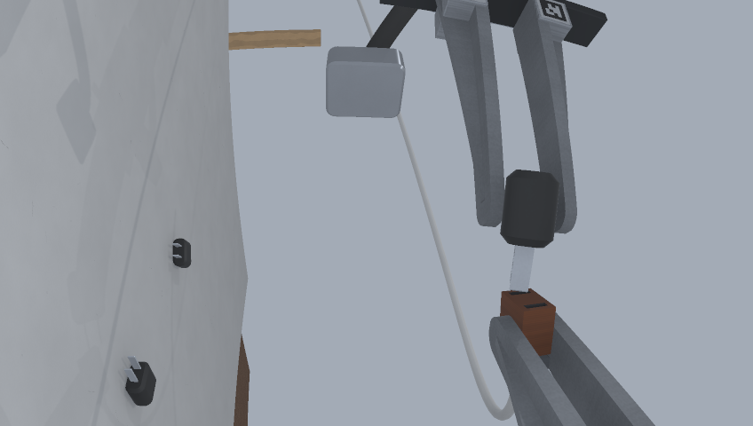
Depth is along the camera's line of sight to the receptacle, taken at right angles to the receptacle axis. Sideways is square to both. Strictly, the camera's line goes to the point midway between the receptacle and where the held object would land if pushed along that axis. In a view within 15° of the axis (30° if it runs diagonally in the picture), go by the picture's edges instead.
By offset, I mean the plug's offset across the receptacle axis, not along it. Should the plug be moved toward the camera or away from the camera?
toward the camera

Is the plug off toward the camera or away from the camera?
away from the camera

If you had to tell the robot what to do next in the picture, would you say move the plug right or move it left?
I'd say move it right.

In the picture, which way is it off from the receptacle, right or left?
left

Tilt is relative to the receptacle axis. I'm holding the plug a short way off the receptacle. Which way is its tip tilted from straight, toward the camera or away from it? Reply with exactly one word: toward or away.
toward

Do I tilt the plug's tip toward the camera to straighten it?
No.

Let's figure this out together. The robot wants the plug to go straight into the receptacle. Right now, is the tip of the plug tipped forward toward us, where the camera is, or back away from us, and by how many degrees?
Forward toward us, 7.0 degrees.

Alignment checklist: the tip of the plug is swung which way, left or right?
left

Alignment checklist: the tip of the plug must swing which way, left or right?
right

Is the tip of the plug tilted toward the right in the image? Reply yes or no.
no
